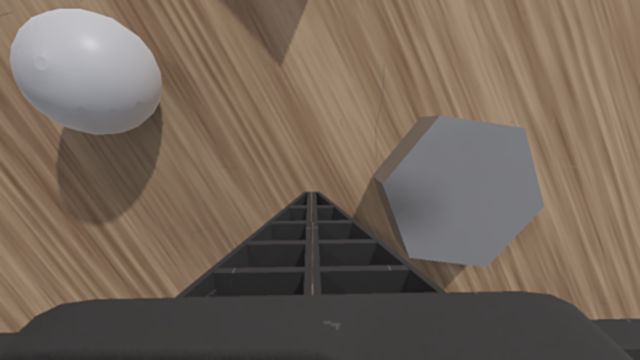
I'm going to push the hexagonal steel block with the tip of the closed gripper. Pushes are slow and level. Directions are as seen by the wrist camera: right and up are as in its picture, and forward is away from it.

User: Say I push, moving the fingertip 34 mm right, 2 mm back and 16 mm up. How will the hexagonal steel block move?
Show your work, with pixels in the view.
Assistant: The push goes from [311, 205] to [398, 164].
In the view, it goes mostly right.
The center of mass is at [452, 190].
The push's line passes above the center of mass.
Pushing right, above the center of mass, turns it clockwise.
Answer: It slides, and turns clockwise by about 20° (seen from above).
